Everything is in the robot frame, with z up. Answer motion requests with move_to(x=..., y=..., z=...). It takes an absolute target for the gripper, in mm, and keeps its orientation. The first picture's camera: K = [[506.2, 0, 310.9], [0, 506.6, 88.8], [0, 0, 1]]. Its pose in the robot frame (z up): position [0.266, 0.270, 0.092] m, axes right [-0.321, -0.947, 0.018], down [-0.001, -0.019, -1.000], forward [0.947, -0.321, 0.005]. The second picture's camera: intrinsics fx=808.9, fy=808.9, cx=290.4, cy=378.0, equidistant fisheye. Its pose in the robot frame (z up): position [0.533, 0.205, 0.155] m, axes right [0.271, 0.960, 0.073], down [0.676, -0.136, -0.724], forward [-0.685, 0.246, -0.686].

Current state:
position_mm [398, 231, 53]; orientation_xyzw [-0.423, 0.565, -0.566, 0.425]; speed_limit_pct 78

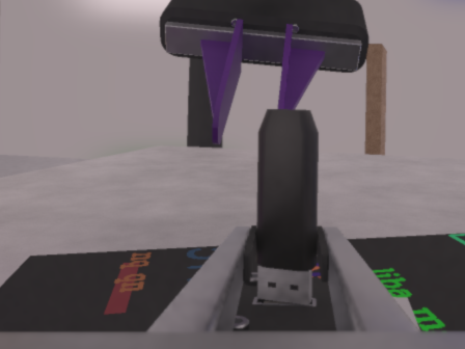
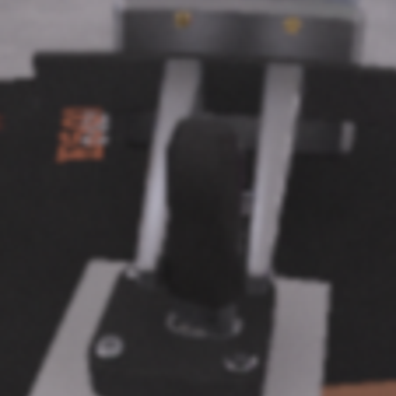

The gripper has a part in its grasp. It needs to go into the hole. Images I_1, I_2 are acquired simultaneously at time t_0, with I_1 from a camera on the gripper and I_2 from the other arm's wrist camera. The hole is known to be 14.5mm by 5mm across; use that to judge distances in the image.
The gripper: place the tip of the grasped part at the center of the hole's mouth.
move_to(x=398, y=231, z=53)
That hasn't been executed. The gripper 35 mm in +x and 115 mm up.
move_to(x=433, y=231, z=168)
